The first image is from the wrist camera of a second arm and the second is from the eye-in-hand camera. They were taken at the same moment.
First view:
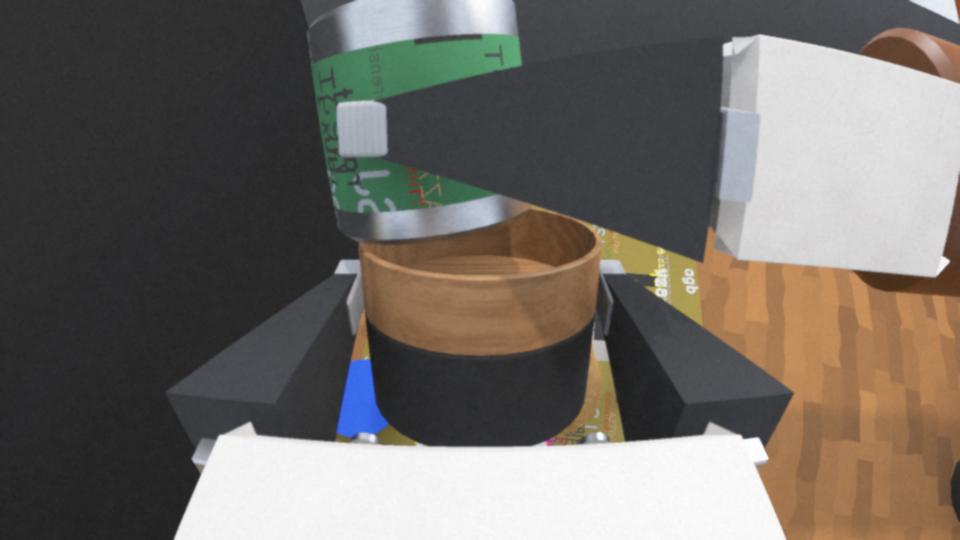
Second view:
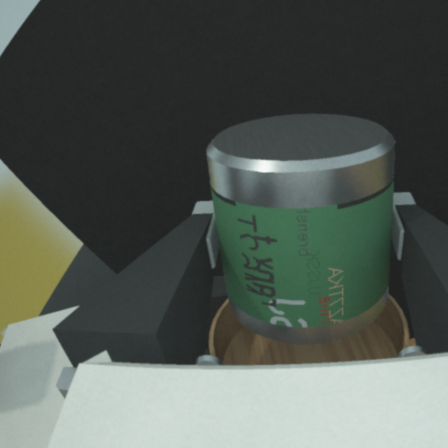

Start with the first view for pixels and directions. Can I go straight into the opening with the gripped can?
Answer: Not yet. Swing the gripped can's back end 6 degrees to the right, pivoting on its leading end. Move the gripped can 11.3 mm to the right and 3.2 mm toward the viewer. Then push it straight in.
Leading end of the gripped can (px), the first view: (437,215)
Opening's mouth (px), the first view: (480,232)
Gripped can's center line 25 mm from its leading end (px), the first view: (424,123)
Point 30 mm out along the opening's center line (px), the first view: (480,118)
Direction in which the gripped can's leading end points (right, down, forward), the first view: [0.11, 0.93, 0.34]
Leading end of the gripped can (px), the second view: (308,294)
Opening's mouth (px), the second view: (308,328)
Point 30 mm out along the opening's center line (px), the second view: (305,253)
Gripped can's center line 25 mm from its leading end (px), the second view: (304,228)
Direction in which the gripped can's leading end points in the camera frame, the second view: [0.04, 0.91, 0.42]
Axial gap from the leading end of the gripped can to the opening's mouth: 3.9 mm
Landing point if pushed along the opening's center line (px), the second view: (308,303)
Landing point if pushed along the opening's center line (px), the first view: (437,229)
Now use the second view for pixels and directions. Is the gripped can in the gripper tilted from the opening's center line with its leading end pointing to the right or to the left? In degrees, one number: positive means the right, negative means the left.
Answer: 0
